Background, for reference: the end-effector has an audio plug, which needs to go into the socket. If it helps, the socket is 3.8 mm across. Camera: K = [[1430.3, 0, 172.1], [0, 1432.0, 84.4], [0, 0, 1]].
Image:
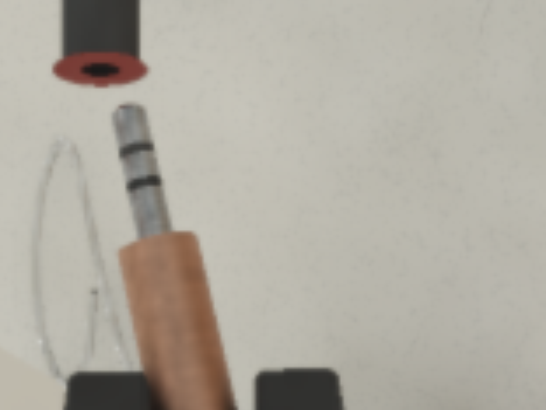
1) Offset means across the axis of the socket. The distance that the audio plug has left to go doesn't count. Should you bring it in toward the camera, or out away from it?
In toward the camera
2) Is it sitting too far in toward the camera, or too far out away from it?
Too far out away from it
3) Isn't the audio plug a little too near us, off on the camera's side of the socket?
No
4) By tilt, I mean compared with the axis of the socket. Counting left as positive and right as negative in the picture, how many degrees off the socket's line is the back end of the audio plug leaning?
-12°
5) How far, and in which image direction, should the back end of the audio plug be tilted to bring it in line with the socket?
12° to the left
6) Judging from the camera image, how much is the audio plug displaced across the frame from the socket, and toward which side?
3 mm toward the right
